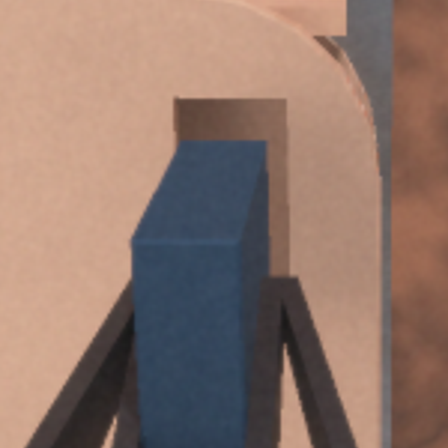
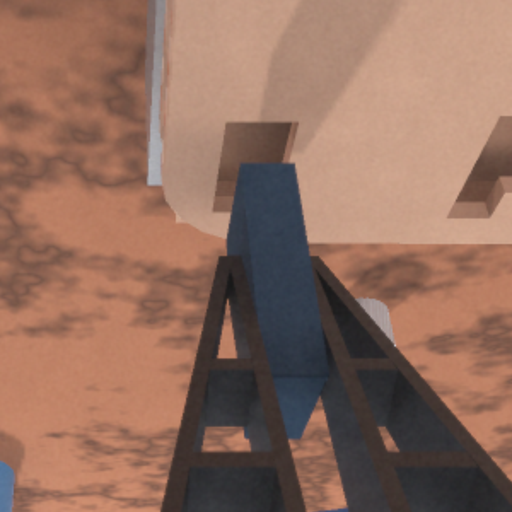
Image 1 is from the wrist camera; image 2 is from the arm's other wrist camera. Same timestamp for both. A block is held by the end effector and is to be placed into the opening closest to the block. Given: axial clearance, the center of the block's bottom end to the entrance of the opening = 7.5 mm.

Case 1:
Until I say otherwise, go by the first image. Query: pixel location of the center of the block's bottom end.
[227, 249]
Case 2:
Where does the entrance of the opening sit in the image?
[233, 218]
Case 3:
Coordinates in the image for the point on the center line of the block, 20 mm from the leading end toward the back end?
[208, 315]
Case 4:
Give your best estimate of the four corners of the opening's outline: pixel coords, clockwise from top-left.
[172, 97], [286, 97], [291, 333], [182, 333]
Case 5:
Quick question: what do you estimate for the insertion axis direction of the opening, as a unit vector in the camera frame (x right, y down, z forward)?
[-0.04, -0.32, 0.95]
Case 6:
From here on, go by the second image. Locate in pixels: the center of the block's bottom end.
[258, 203]
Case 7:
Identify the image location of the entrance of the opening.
[252, 170]
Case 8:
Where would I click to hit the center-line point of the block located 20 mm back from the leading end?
[272, 314]
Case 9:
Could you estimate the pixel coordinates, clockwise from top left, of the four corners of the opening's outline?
[225, 122], [299, 122], [276, 212], [212, 212]
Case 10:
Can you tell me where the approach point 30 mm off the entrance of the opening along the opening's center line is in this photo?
[272, 333]
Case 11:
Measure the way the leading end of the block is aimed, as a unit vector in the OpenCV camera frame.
[0.00, -0.78, 0.63]
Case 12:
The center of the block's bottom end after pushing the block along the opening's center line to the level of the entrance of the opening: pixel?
[253, 166]
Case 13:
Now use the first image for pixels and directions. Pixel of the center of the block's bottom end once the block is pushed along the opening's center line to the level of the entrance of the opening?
[233, 229]
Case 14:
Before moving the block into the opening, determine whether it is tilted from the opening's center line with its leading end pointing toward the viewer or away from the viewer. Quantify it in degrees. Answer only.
0°
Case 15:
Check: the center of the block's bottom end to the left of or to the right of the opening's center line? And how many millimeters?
Right, 0.3 mm
